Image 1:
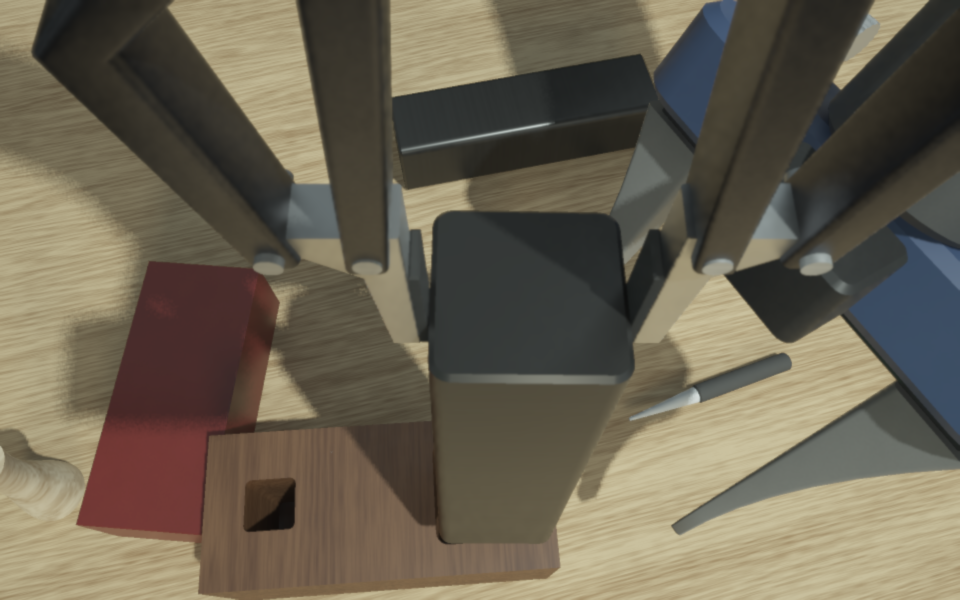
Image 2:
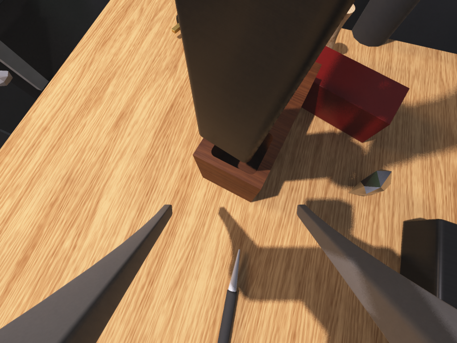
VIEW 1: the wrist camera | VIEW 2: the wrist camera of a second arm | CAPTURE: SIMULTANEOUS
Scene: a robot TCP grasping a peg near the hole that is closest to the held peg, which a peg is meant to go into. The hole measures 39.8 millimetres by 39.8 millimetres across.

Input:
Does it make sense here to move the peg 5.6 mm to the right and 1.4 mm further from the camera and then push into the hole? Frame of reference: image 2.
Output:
No. Swing the peg's top 5 degrees to the left and 4 degrees further from the camera, pivoting on its bottom. Roll it 4 degrees anticlockwise, as seen from its top. Then make that move, and guide it straight in.
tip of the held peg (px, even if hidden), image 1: (494, 488)
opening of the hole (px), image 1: (484, 489)
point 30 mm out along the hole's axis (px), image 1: (484, 475)
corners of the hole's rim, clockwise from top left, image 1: (431, 442), (530, 436), (539, 538), (436, 545)
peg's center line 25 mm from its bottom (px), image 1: (498, 467)
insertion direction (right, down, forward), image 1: [0.00, 0.40, 0.92]
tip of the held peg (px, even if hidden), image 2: (237, 126)
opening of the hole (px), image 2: (242, 144)
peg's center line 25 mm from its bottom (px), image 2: (242, 105)
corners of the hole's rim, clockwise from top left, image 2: (232, 115), (274, 135), (253, 176), (209, 153)
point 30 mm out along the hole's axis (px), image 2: (245, 125)
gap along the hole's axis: 28.8 mm
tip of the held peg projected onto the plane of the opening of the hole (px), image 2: (235, 145)
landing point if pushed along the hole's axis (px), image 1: (493, 501)
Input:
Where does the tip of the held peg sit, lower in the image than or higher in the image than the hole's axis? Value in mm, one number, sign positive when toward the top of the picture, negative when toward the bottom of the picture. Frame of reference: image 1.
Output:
-4.5
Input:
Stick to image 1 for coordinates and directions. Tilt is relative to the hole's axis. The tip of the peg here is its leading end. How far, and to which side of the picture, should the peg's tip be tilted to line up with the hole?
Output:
2° to the right
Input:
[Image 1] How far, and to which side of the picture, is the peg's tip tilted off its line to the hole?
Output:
2° to the left
